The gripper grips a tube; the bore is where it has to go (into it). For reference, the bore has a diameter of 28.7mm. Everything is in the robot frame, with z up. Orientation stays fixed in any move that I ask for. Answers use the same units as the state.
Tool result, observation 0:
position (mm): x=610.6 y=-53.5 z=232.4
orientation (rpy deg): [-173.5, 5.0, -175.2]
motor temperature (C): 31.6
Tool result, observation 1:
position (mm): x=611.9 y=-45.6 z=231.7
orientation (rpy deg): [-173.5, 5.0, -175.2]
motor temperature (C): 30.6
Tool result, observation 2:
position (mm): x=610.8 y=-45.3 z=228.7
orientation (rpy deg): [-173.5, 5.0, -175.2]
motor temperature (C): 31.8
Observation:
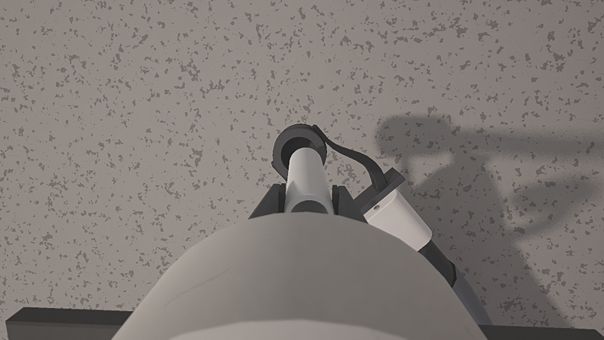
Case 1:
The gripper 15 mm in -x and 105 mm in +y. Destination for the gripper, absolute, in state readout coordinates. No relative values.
x=595.8 y=59.7 z=228.7

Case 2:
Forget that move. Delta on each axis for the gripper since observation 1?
x=-1.1 y=0.3 z=-3.0
